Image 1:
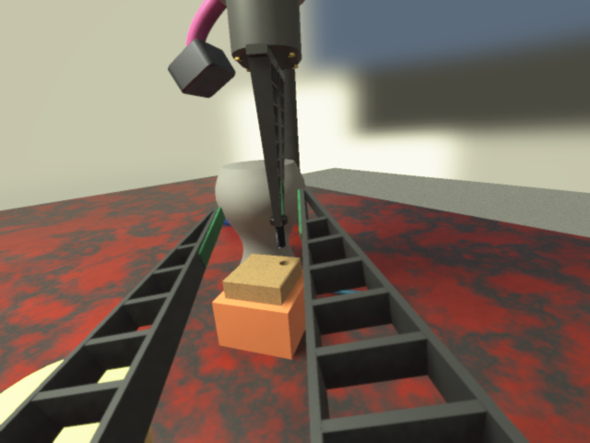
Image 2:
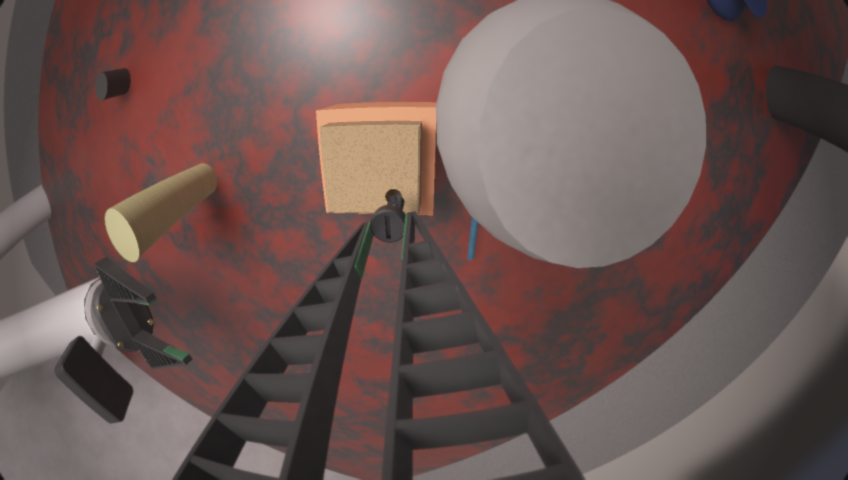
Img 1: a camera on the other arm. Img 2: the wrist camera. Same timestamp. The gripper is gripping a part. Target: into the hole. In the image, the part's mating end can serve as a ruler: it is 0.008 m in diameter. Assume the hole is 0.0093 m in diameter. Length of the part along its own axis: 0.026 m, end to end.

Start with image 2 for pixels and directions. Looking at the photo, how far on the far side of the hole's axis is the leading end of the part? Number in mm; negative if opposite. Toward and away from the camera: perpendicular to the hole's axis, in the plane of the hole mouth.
-4.1
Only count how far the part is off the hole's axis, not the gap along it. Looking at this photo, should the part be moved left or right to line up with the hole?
It should be moved left.
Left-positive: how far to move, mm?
2.1 mm
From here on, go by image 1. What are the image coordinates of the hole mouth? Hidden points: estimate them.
(284, 263)
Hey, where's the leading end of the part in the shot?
(281, 246)
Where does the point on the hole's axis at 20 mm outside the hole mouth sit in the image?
(282, 241)
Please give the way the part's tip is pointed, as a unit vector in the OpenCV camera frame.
[0.07, 0.95, 0.32]
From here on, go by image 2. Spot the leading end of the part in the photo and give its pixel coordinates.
(396, 201)
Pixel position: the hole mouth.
(393, 197)
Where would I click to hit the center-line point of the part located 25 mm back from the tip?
(388, 225)
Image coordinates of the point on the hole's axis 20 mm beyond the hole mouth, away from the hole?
(388, 213)
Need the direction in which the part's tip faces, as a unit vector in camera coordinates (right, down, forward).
[0.05, -0.50, 0.86]
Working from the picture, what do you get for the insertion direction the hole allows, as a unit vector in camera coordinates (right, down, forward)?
[0.04, -0.50, 0.86]
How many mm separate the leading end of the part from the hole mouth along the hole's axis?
13.8 mm
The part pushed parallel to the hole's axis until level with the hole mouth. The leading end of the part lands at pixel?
(400, 191)
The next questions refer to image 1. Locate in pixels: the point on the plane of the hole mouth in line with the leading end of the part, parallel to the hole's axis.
(282, 261)
